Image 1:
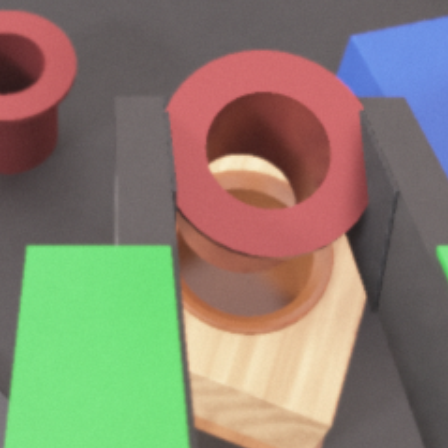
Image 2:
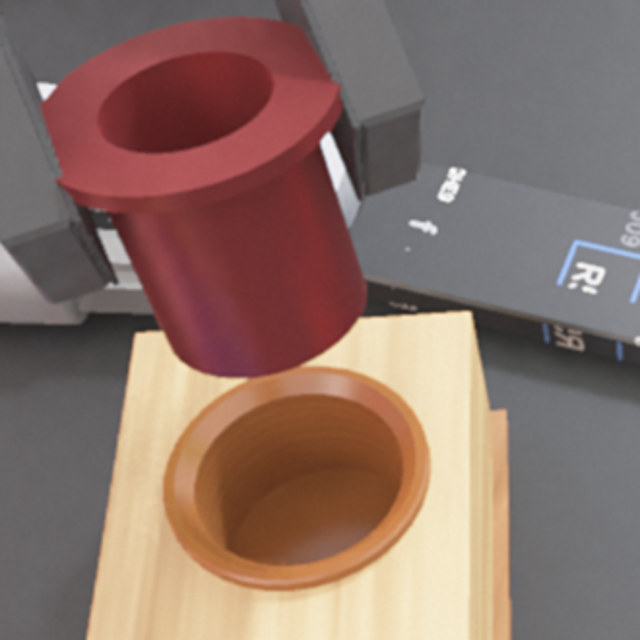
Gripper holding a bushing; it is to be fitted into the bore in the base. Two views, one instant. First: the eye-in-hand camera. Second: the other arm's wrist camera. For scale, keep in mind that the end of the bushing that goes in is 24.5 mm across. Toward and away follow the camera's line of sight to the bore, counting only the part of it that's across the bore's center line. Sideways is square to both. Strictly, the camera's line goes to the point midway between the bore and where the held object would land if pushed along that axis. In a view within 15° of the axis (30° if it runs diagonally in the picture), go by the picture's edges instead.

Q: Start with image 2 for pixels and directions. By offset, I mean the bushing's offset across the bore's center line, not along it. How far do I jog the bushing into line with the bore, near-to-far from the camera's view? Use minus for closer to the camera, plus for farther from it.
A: -3.9 mm
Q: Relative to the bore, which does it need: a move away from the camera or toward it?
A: toward
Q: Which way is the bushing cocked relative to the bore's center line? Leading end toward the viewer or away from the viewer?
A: toward
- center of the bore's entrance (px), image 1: (245, 245)
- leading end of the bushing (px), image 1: (242, 205)
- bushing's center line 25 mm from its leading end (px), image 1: (264, 157)
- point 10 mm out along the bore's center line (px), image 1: (251, 224)
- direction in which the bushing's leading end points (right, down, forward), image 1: [-0.01, 0.39, 0.92]
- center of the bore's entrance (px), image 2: (295, 468)
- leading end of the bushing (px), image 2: (266, 308)
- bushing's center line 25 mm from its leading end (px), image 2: (196, 129)
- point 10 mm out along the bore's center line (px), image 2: (277, 423)
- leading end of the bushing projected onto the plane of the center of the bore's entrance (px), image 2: (314, 436)
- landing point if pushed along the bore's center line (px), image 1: (227, 263)
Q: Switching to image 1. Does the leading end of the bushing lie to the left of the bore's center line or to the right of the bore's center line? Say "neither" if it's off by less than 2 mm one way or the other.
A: left
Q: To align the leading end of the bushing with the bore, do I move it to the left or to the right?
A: right
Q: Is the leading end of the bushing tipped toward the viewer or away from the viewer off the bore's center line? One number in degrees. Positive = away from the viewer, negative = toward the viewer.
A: 9
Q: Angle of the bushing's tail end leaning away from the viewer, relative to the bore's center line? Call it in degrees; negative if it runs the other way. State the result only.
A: -9
